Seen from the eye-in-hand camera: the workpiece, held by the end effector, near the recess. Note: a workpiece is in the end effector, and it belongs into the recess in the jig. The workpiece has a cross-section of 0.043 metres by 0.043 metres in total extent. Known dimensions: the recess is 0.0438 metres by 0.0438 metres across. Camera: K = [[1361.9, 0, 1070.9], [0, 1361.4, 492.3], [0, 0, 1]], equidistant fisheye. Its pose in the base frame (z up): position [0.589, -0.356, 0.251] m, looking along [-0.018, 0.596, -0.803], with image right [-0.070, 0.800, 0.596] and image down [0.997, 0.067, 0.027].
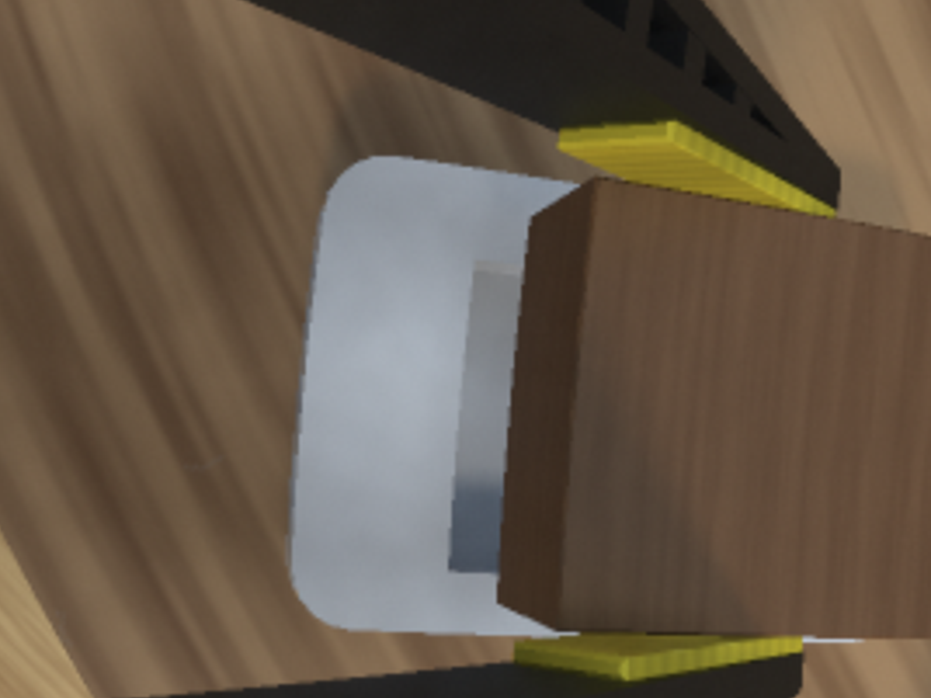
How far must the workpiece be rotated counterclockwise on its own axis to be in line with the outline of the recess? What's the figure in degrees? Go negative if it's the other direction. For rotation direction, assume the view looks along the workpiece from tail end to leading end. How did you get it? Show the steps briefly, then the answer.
Across its leading end, its midline runs from (673, 609) to (703, 244)
Matched to the recess, that would run from (673, 609) to (703, 244)
So it's rolled about 0°
Final answer: 0

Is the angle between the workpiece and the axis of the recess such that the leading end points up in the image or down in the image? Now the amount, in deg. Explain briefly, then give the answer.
Leading end at (686, 425)
20 mm back along its center line: (752, 422)
If it were straight, that would be at (752, 422)
The difference has a component of 0.7 px down in the image
At about 9.65 px/mm, that's 0.7 / 9.65 = 0.1 mm
Its tail end leans asin(0.1 / 20) = 0° that way
Final answer: 0 deg

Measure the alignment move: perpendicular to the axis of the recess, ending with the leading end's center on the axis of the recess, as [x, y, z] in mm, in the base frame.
[-0.6, 2.6, 0.0]

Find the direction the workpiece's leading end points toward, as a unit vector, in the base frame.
[0.00, 0.00, -1.00]

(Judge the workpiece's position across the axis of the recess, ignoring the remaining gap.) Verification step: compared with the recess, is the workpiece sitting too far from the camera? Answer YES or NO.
NO

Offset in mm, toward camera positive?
2.6 mm

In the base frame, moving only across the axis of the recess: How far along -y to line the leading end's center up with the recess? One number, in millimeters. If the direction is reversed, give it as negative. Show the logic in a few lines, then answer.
Move down in the image ≈ -0.3 mm, along [0.99, 0.14, 0.00]
Move farther from the camera ≈ 2.6 mm, along [-0.14, 0.99, 0.00]
y: -0.3 × 0.14 + 2.6 × 0.99 = 2.5 mm
Final answer: -2.5
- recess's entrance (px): (604, 427)
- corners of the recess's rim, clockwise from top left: (474, 259), (753, 297), (731, 584), (448, 571)
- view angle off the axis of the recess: 17 deg
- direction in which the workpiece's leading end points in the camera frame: [-0.60, -0.03, 0.80]
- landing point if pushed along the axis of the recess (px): (587, 430)
